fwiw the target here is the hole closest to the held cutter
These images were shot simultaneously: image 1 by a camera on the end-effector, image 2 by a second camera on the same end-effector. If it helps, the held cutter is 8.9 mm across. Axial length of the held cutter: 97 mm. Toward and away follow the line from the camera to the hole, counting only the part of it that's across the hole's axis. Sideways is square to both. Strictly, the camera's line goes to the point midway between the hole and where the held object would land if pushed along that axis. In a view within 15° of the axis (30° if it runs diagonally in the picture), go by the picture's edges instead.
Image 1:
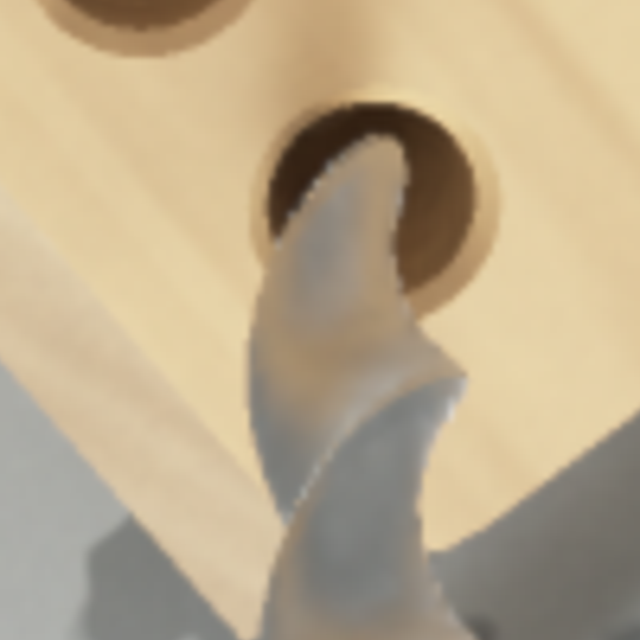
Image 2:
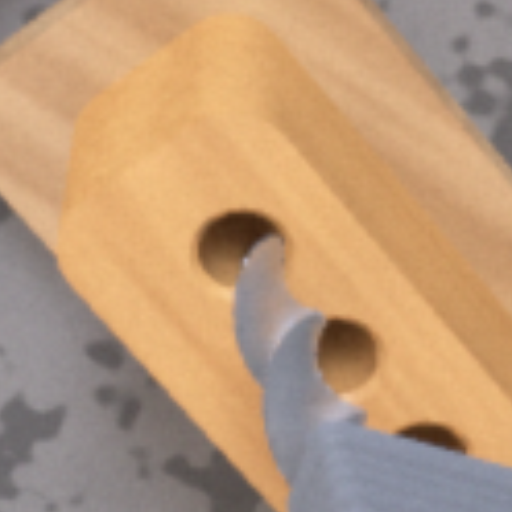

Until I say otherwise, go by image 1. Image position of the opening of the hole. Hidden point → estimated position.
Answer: [374, 209]
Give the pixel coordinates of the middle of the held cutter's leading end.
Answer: [344, 222]
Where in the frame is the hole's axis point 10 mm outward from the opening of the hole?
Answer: [412, 288]
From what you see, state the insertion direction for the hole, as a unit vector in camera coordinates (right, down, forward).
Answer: [-0.07, -0.26, 0.96]
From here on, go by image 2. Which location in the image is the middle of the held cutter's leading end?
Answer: [259, 272]
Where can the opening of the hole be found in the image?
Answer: [242, 255]
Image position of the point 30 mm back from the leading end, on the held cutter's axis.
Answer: [303, 390]
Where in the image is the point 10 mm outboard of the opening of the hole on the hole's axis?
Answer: [243, 301]
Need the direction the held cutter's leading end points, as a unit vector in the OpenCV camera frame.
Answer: [-0.09, -0.23, 0.97]
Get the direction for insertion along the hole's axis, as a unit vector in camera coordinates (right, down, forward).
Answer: [0.02, -0.35, 0.94]
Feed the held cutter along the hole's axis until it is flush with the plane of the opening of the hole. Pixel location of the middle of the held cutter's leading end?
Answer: [259, 259]
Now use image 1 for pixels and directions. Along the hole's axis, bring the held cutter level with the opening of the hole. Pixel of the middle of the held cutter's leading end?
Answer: [334, 199]
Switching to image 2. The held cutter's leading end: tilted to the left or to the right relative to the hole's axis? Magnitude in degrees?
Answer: Left, 7°
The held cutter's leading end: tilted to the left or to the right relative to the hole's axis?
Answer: Left
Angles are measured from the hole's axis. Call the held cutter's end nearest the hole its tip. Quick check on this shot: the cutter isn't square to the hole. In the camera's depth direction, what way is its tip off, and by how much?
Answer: Away from the camera, 7°
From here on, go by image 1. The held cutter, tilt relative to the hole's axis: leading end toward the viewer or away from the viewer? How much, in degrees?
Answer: Toward, 4°
